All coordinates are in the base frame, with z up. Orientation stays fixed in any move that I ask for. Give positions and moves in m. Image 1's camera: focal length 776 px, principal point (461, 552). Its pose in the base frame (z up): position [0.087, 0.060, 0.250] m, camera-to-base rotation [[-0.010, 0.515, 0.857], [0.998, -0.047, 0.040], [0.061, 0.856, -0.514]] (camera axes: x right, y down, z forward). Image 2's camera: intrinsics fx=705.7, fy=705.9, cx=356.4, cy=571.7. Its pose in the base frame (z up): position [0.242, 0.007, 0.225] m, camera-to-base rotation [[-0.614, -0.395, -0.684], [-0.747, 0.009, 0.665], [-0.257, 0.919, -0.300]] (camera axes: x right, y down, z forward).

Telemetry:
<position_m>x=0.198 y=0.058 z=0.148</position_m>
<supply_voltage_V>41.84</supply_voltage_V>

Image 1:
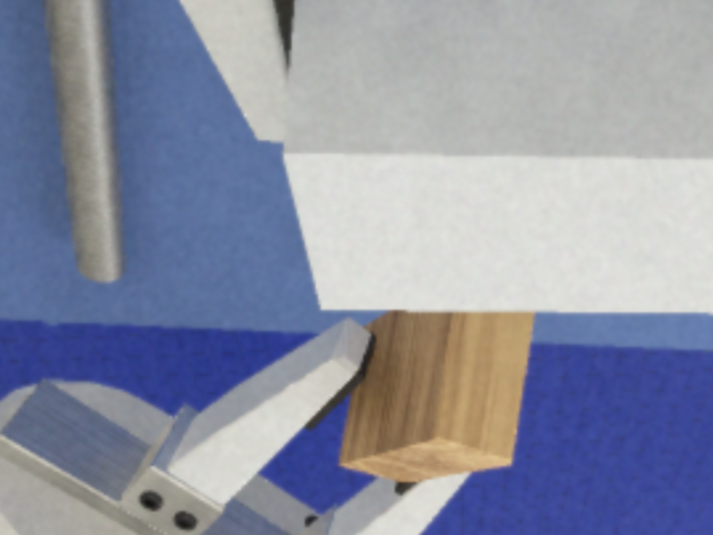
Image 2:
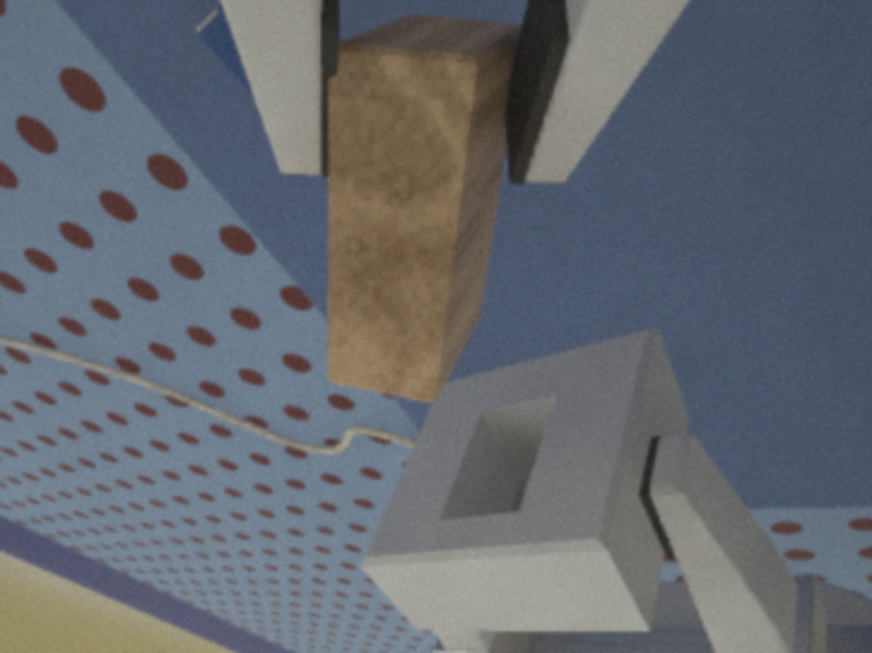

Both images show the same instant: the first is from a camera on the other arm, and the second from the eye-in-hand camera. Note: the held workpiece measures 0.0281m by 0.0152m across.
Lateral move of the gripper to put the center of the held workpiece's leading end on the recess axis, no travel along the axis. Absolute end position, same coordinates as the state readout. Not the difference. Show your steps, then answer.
Now at x=0.198 y=0.058 z=0.148
Move by x=-0.002 y=0.004 z=-0.010
x: 0.198 - 0.002 = 0.196
y: 0.058 + 0.004 = 0.062
z: 0.148 - 0.010 = 0.138
Answer: x=0.196 y=0.062 z=0.138

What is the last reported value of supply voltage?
41.84 V
